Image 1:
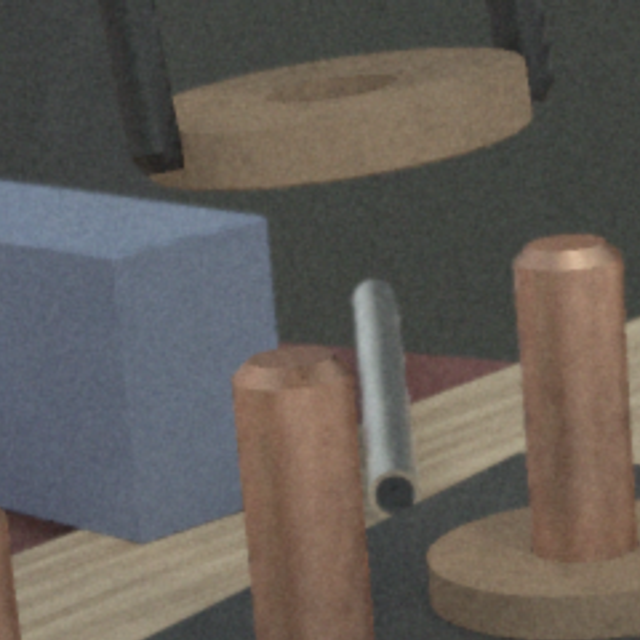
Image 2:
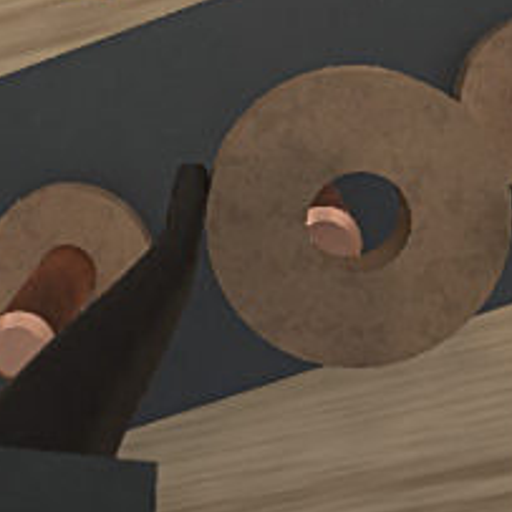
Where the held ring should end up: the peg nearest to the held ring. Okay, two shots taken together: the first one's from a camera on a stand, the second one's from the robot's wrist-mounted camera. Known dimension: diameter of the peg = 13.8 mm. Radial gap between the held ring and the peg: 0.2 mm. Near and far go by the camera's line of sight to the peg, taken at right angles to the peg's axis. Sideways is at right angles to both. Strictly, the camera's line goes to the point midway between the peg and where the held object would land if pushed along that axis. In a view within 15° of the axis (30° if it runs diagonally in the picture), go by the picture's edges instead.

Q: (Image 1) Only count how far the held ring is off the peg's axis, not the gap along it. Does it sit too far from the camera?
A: No.
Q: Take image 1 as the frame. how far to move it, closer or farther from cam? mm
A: farther, 12.1 mm
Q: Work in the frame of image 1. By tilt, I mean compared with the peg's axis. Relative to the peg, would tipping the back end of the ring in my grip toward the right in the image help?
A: Yes
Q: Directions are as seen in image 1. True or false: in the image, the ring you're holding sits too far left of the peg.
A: False
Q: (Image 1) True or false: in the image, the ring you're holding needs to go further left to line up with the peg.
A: True
